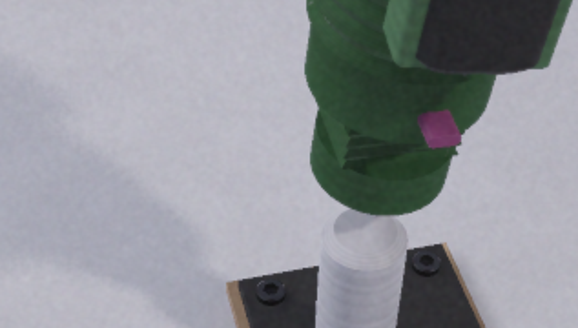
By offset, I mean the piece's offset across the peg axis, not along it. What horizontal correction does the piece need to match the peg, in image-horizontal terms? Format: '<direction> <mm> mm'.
left 1.0 mm

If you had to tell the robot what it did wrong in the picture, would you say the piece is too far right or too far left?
I'd say it's too far right.

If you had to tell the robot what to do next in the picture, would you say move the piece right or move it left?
I'd say move it left.

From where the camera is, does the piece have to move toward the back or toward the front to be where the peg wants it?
front

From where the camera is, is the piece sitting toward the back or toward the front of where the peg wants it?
back

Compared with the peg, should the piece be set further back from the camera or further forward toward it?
Further forward

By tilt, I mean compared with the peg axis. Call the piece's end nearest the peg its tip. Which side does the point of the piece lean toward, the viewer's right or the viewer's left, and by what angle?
The viewer's left, 4°

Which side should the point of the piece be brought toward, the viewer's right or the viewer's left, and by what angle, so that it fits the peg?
The viewer's right, 4°

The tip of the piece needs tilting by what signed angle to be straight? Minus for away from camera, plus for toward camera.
+2°
